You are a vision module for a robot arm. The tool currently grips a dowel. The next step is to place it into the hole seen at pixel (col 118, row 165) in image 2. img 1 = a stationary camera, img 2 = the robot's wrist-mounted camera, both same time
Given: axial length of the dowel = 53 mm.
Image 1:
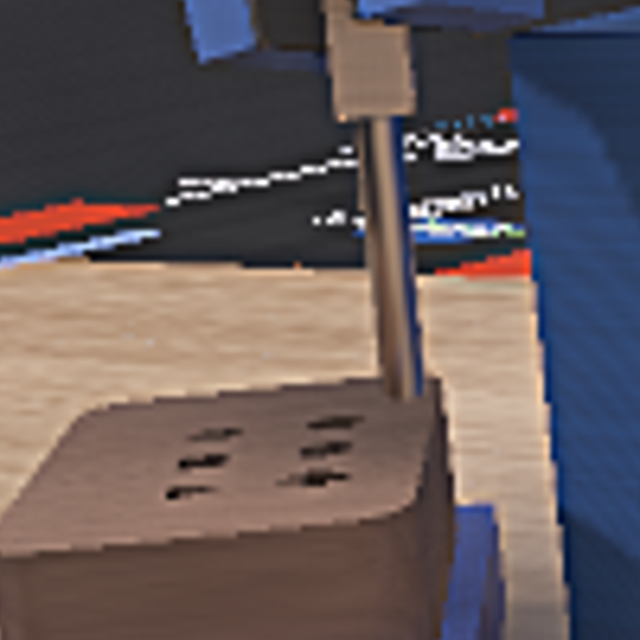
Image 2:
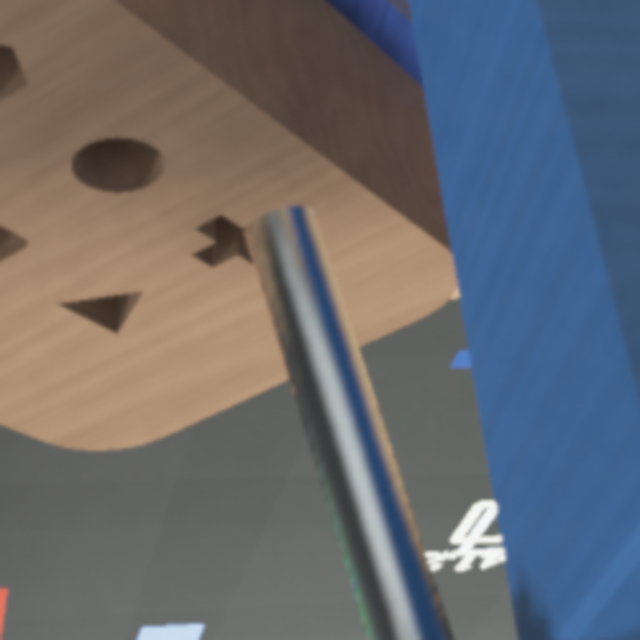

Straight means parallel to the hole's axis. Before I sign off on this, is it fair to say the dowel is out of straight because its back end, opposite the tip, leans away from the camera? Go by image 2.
Yes

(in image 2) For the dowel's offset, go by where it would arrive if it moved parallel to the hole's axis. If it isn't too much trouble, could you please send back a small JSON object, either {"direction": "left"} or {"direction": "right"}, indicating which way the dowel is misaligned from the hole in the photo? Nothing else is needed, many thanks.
{"direction": "right"}

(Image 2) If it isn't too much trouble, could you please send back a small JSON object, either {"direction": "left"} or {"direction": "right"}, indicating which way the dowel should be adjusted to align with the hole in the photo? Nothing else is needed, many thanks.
{"direction": "left"}

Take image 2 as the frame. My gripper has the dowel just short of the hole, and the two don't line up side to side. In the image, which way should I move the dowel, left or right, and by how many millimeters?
Left, 11.5 mm

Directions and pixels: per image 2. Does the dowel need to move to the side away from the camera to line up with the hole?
Yes

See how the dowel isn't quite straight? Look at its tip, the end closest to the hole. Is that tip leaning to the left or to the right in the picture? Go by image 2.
Left
